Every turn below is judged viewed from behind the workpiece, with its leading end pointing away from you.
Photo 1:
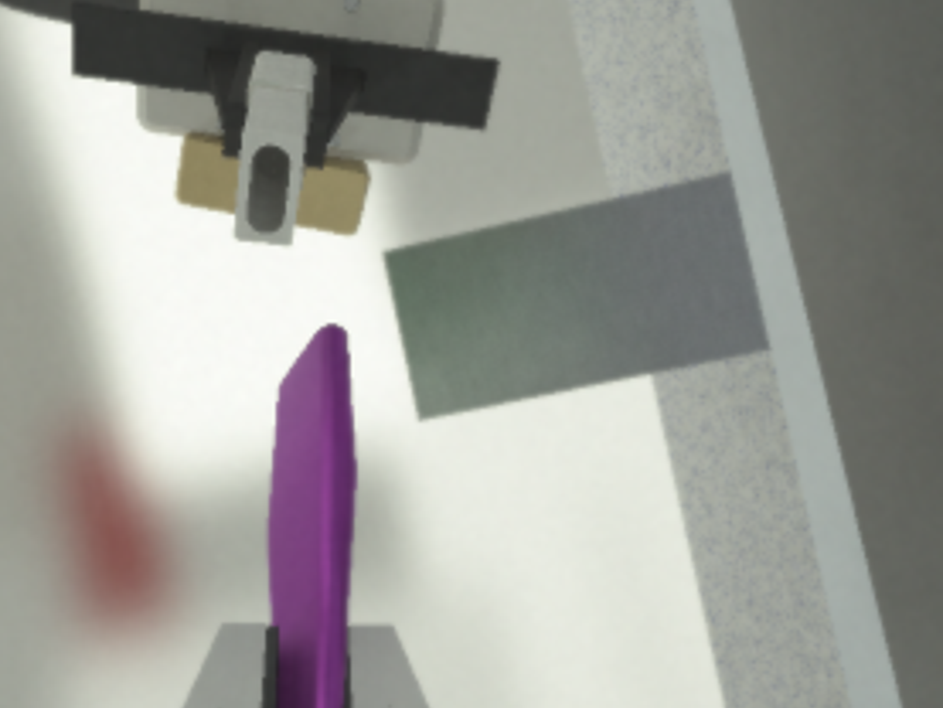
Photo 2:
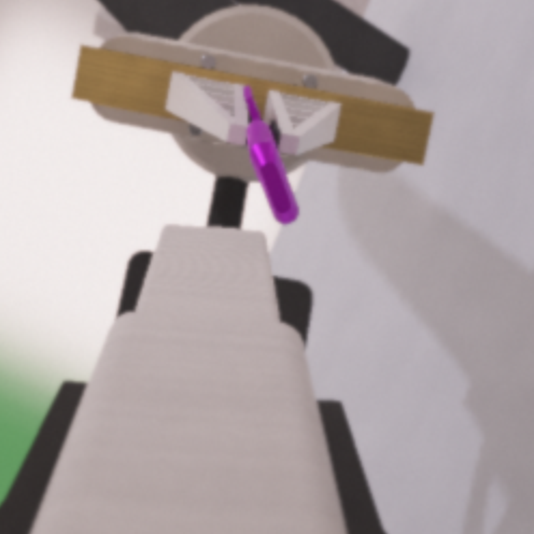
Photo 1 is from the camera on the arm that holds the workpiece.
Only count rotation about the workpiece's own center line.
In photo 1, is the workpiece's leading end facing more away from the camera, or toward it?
Away

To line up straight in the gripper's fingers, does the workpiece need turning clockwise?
No

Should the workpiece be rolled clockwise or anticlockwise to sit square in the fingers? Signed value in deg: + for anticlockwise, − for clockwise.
32
